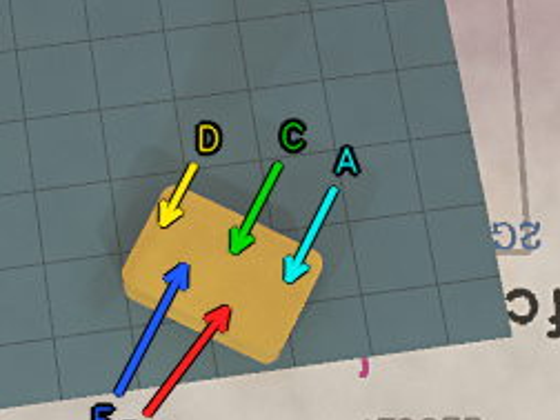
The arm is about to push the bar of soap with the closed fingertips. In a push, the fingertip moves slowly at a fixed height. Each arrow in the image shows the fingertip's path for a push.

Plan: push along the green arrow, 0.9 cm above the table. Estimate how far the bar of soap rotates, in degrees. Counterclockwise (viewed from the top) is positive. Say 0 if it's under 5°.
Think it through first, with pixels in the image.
The push goes from (278, 165) to (234, 250).
In the image, it goes mostly down.
The center of mass is at (221, 275).
The push's line passes through the center of mass.
Pushing down, through the center of mass, slides it with almost no turn.
Answer: 0
